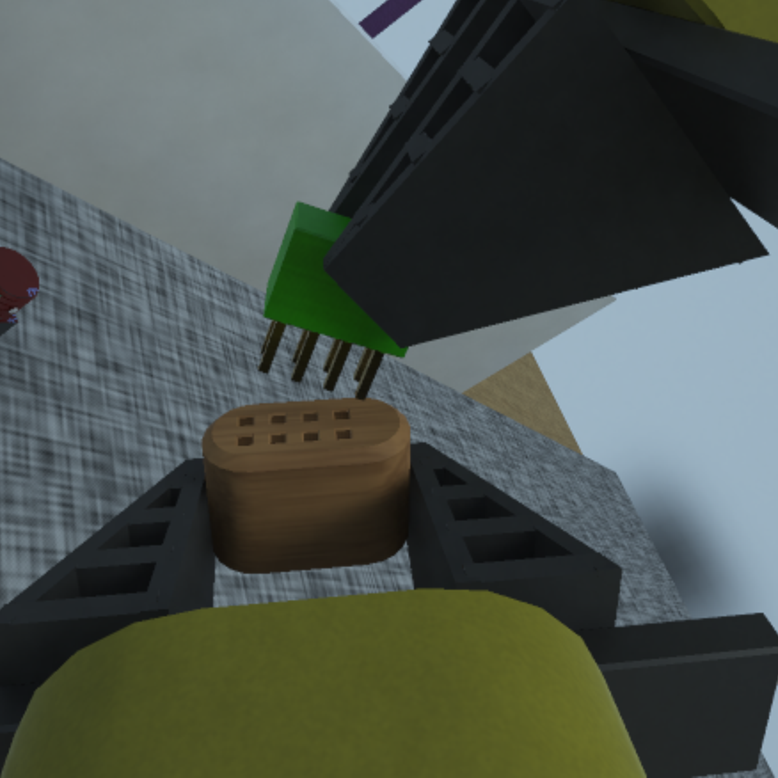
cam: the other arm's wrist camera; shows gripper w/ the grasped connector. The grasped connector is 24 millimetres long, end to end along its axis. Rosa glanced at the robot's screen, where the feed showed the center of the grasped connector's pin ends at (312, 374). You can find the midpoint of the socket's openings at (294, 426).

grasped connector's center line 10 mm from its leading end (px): (333, 319)
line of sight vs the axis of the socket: 54.2 deg
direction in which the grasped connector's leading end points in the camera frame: [-0.35, 0.88, 0.33]
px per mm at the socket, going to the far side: 3.8
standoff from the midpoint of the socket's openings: 9.3 mm
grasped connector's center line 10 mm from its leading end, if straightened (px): (309, 317)
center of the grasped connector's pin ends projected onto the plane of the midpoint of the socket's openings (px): (314, 425)

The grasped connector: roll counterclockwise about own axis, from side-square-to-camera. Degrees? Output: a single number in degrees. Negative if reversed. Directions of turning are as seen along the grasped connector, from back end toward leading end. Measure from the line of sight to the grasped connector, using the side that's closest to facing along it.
11.0

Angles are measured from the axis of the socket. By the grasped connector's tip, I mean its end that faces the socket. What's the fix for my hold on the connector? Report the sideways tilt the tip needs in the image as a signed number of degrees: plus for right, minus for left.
20.9°

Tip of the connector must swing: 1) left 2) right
2

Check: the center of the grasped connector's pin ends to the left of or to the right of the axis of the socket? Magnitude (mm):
3.2 mm right

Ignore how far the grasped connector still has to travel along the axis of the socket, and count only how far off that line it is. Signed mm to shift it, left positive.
3.2 mm

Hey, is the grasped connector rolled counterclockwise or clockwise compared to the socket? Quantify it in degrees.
2.3 deg clockwise
